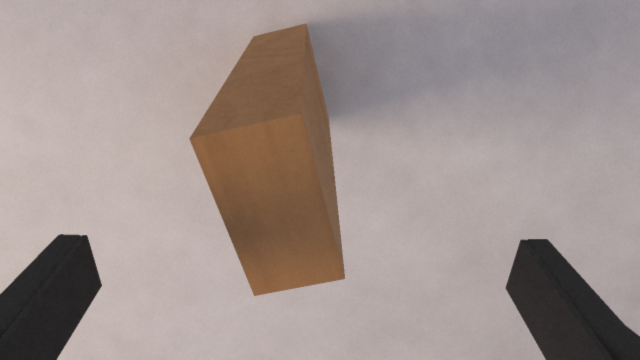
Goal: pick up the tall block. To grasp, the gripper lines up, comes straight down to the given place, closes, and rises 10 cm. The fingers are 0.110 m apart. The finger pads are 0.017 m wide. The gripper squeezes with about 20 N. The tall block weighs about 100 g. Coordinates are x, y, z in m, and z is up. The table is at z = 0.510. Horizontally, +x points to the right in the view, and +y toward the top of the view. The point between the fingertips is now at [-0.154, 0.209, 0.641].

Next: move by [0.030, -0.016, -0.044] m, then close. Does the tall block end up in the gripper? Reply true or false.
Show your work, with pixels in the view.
Open fingertips: [241, 215] and [534, 218]
Their height above the table: 0.087 m
Way in: clear.
The fingers overlap it by 0.040 m from their tips.
They only catch its edge, so the first finger pushes it aside.
Answer: false
